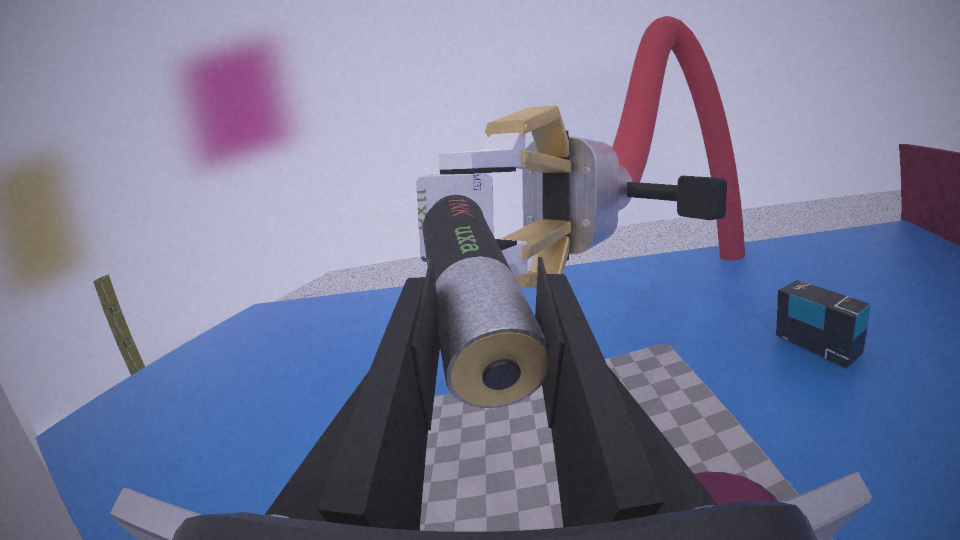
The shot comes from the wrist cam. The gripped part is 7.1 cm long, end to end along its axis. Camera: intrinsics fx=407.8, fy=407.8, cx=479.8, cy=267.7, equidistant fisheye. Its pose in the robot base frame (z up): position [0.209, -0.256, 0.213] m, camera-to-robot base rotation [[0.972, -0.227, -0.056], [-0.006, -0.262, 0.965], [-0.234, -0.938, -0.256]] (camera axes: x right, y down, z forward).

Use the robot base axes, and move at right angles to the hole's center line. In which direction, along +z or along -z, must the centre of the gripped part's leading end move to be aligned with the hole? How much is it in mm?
-z, 2 mm

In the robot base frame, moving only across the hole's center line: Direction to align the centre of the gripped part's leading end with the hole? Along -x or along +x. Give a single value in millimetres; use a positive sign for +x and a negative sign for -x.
-1

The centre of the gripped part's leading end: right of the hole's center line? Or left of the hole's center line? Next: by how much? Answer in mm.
0 mm

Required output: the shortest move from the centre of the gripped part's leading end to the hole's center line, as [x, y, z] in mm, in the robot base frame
[-0.6, 0.0, -2.4]

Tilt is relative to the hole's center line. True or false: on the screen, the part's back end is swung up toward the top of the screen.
False

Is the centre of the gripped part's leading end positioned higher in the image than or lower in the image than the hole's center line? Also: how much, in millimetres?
Higher, 3 mm

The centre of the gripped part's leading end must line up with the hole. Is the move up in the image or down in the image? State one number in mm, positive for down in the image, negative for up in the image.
3

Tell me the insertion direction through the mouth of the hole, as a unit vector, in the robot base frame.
[-0.03, 1.00, -0.01]

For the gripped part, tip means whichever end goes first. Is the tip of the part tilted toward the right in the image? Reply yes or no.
no

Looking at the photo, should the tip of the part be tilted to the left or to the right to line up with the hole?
To the right.

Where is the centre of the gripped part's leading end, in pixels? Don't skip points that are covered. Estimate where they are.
(453, 227)

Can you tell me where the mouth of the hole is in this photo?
(455, 223)

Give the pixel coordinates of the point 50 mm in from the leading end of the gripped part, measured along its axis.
(481, 312)

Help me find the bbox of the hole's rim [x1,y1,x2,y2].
[427, 194, 484, 251]

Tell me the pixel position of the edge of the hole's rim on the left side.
(427, 223)

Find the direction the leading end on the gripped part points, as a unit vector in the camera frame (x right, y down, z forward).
[-0.18, -0.48, 0.86]

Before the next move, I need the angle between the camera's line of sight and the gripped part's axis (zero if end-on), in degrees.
24 deg

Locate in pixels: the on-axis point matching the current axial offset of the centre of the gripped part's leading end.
(453, 234)

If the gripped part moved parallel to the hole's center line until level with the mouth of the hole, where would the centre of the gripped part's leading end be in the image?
(455, 217)

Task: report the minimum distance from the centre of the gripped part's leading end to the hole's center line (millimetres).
3 mm
